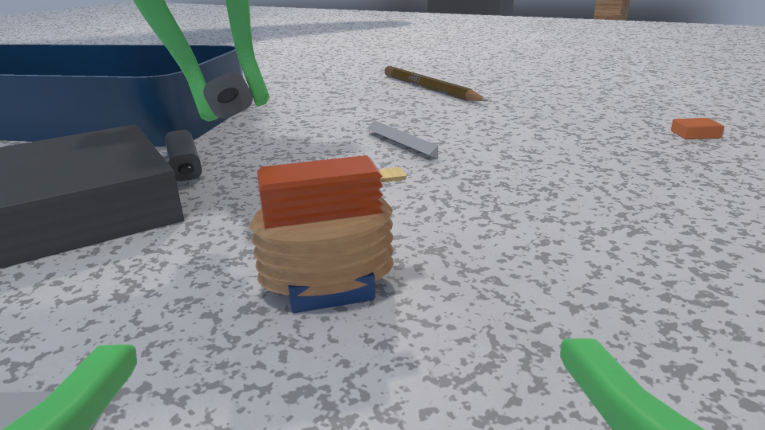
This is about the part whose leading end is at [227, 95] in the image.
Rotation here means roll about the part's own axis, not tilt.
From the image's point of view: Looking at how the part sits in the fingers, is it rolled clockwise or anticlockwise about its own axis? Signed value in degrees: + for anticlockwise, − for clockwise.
+10
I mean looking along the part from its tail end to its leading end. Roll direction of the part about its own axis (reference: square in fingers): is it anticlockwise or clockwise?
clockwise
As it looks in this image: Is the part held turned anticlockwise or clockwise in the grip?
anticlockwise
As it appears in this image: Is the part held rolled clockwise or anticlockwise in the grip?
anticlockwise
